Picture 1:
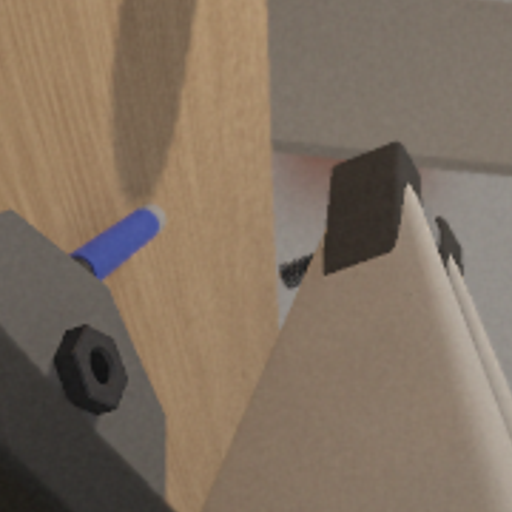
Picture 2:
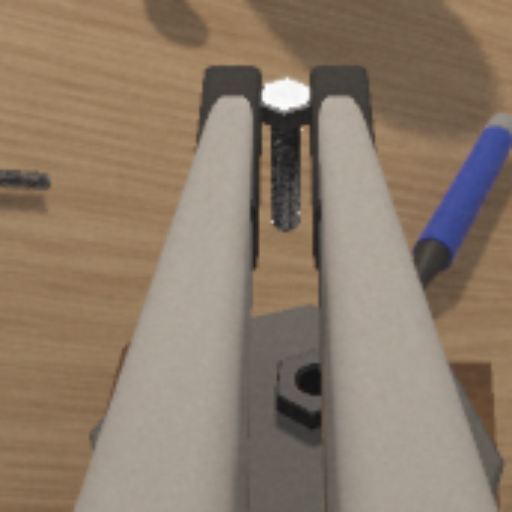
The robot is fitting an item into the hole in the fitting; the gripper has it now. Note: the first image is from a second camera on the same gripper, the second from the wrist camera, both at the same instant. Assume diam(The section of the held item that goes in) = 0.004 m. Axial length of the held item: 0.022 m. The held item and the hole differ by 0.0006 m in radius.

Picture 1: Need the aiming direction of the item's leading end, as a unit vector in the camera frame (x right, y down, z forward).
[-0.90, 0.38, 0.20]
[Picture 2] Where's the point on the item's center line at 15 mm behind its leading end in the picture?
(285, 137)
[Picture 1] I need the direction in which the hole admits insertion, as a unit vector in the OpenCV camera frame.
[-0.90, 0.38, 0.20]
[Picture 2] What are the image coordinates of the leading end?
(285, 222)
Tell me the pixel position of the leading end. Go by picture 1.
(284, 276)
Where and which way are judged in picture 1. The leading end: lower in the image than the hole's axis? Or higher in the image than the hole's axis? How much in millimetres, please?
Higher, 3.9 mm
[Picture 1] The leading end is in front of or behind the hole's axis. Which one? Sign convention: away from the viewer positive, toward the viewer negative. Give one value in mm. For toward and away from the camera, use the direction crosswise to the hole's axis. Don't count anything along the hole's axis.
-2.6
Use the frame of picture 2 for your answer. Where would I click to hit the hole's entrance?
(315, 379)
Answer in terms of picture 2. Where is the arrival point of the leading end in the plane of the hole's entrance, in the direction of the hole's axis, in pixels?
(285, 378)
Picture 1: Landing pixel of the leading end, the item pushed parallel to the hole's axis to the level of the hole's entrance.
(85, 345)
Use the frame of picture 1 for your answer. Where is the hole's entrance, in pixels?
(103, 366)
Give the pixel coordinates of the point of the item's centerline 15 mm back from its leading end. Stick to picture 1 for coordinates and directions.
(383, 241)
